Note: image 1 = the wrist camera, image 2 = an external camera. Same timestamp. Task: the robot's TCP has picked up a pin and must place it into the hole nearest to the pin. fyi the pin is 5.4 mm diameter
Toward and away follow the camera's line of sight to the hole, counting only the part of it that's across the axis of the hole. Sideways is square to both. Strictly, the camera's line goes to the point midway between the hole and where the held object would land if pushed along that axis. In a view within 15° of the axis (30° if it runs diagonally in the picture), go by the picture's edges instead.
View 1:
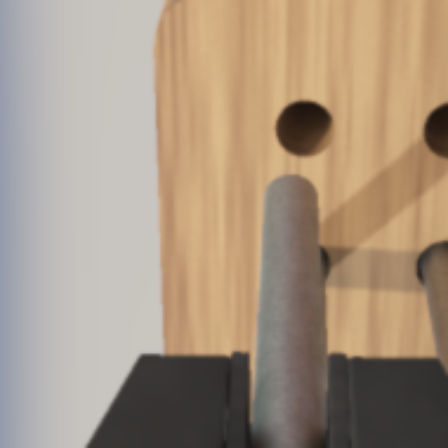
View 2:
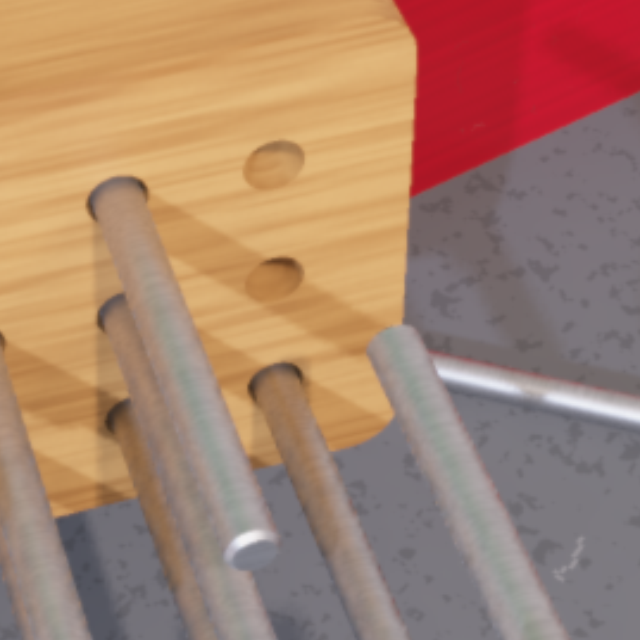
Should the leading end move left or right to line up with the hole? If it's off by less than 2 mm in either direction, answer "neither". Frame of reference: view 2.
Left

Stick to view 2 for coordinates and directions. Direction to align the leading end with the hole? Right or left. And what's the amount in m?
Left, 0.0031 m
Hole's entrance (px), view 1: (304, 128)
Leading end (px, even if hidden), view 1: (291, 198)
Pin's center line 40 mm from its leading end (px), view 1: (288, 389)
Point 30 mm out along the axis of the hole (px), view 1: (305, 228)
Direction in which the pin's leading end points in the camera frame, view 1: [0.01, -0.50, 0.86]
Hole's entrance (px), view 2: (274, 165)
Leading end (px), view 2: (391, 341)
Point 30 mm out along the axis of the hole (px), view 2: (367, 365)
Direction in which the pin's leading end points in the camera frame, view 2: [-0.23, -0.70, 0.68]
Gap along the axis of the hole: 0.0289 m
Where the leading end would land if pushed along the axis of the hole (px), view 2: (298, 149)
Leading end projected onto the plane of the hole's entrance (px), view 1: (292, 105)

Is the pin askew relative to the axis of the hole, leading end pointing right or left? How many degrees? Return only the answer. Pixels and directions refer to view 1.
0°
